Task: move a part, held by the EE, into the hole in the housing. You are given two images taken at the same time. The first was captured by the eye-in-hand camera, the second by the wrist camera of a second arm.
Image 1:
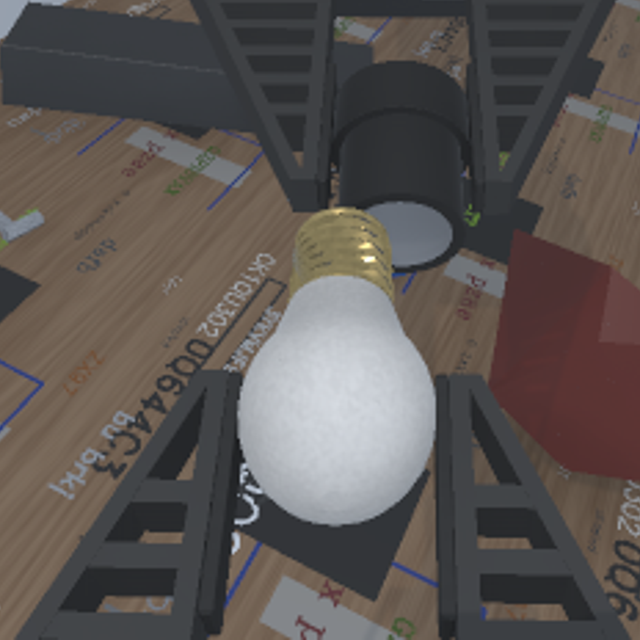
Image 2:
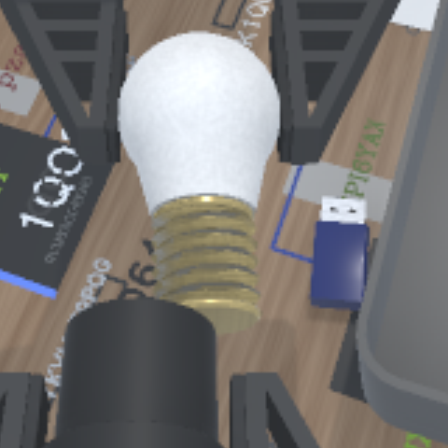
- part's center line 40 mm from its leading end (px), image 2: (196, 45)
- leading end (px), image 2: (207, 321)
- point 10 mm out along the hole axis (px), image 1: (400, 296)
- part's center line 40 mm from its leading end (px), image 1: (335, 500)
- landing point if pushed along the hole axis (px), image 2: (207, 335)
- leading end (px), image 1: (342, 243)
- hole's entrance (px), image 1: (400, 234)

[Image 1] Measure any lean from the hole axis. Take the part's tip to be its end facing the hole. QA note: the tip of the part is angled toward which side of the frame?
Left

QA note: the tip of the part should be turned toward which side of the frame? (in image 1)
Right

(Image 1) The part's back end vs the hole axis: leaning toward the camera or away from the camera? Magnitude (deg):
toward, 13°

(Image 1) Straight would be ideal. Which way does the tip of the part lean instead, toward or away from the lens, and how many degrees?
Away from the lens, 13°
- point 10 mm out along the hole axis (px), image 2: (144, 265)
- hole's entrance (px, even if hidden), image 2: (140, 337)
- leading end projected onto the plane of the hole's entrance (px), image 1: (343, 232)
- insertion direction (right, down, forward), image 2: [0.00, 0.67, -0.74]

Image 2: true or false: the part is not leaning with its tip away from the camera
false

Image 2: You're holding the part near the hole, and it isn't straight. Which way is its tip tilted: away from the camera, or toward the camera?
away
